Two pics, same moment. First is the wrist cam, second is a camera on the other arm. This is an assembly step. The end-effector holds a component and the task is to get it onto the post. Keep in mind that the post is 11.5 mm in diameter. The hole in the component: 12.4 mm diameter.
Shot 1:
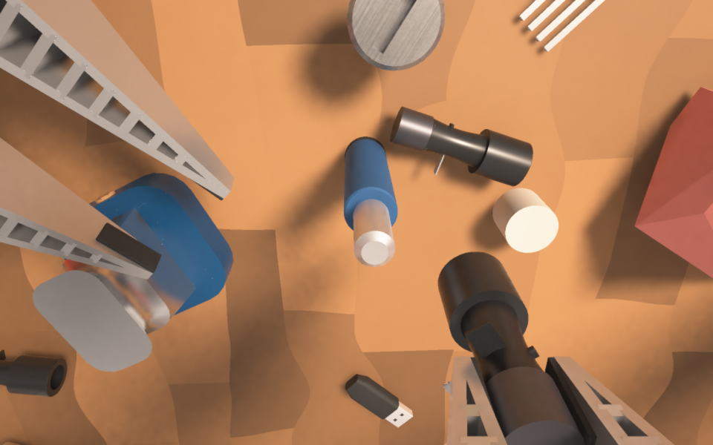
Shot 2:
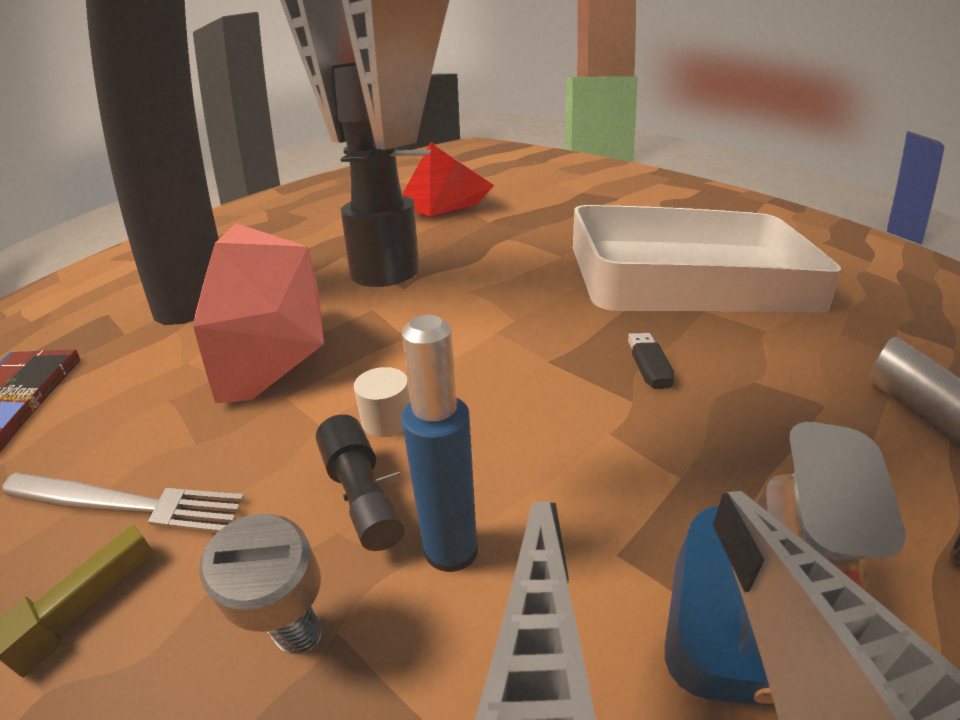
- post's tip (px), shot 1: (374, 252)
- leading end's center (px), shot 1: (471, 280)
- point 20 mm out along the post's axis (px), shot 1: (378, 294)
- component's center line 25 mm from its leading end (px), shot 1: (495, 339)
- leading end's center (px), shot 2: (384, 271)
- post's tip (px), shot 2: (425, 322)
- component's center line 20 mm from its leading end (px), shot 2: (376, 201)
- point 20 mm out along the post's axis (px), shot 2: (418, 240)
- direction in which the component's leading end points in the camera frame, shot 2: [0.02, 0.83, 0.56]
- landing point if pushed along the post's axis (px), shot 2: (385, 279)
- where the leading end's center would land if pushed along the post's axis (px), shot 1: (469, 276)

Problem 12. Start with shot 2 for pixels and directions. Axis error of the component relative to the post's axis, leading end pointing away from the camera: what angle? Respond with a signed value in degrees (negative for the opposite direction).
0.7

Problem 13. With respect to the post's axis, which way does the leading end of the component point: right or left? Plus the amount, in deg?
0.3 deg left

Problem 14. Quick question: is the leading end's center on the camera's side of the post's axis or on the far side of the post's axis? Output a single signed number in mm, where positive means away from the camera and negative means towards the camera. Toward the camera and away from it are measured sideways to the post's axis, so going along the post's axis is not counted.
26.7
